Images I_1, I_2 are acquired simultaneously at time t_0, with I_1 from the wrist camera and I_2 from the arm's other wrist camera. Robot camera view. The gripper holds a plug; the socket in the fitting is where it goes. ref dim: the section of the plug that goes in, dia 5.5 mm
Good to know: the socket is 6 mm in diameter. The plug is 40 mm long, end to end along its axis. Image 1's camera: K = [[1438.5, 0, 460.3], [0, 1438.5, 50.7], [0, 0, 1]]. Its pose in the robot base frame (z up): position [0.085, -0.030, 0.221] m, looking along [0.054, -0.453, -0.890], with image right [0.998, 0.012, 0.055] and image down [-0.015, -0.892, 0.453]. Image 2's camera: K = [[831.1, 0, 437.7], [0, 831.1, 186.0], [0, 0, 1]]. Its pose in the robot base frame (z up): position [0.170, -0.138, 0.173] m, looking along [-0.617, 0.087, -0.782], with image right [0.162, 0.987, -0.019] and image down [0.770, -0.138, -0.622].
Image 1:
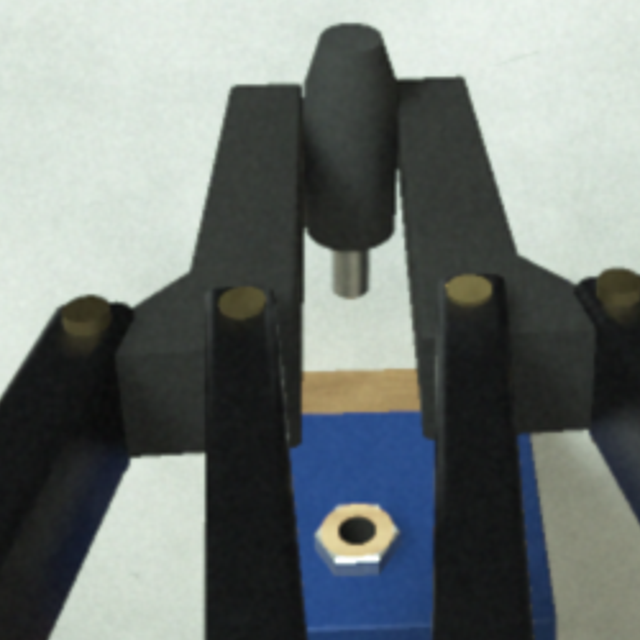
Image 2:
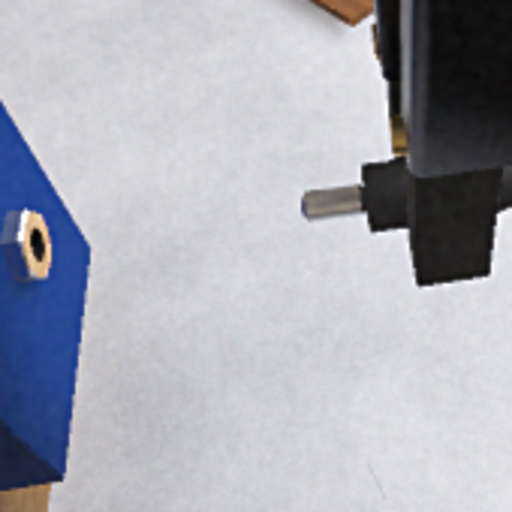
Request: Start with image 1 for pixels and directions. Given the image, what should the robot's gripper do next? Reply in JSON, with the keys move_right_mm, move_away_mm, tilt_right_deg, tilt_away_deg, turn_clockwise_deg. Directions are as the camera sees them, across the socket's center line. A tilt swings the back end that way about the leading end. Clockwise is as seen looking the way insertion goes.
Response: {"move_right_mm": 0.0, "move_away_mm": 0.0, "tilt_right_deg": -1, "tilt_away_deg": 2, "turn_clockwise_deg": 0}
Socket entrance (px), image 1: (357, 530)
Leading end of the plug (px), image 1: (350, 290)
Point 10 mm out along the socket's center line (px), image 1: (355, 480)
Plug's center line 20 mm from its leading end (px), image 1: (350, 168)
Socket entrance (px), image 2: (37, 244)
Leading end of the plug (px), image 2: (302, 207)
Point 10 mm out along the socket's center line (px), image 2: (98, 236)
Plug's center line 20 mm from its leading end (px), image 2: (417, 191)
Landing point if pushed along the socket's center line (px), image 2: (37, 244)
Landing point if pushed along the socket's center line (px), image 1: (357, 530)
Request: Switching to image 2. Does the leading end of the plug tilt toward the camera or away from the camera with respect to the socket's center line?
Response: Away
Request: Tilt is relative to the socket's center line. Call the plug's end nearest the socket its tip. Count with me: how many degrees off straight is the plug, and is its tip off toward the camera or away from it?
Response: 2.2 degrees, away from the camera.
